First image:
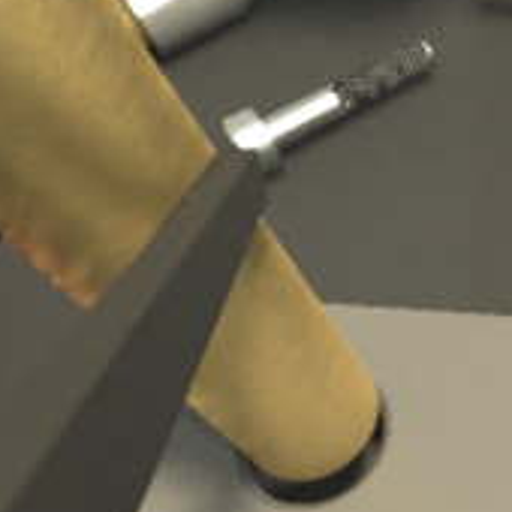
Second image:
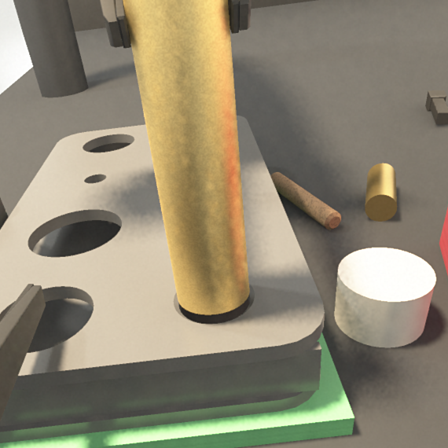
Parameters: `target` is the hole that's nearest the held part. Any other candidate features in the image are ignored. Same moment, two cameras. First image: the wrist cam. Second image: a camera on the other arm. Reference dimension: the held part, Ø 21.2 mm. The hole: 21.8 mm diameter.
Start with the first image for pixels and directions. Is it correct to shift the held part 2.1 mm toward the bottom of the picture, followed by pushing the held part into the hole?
Not yet. Swing the held part's upper end 4° toward the top of the picture, pivoting on its tip. Then make that move, and push it straight in.
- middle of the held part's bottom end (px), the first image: (311, 414)
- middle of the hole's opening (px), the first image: (313, 435)
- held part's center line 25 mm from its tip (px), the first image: (258, 354)
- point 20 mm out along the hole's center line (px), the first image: (274, 382)
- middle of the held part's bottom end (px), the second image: (213, 292)
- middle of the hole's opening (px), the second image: (213, 296)
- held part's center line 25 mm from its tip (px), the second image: (203, 214)
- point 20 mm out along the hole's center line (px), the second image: (206, 239)
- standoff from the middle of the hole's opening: 3.2 mm
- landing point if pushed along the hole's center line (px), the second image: (214, 301)
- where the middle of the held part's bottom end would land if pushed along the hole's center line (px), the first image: (316, 422)
